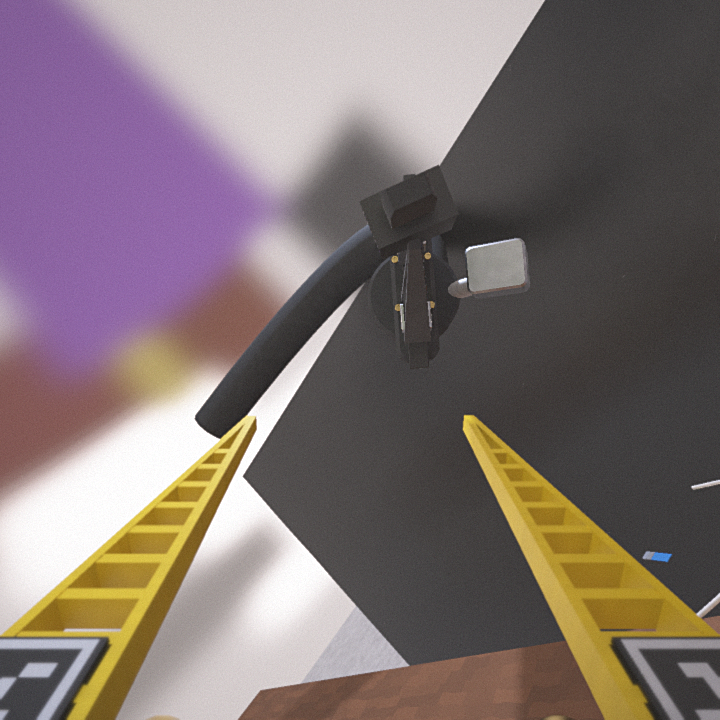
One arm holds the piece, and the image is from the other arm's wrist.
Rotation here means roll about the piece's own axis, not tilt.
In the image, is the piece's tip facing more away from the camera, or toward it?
toward
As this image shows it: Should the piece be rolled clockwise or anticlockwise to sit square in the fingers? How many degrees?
clockwise, 18.1°
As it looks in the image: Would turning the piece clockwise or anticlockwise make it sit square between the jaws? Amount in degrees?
clockwise, 18.1°
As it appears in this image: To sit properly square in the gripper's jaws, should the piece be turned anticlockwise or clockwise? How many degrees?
clockwise, 18.1°
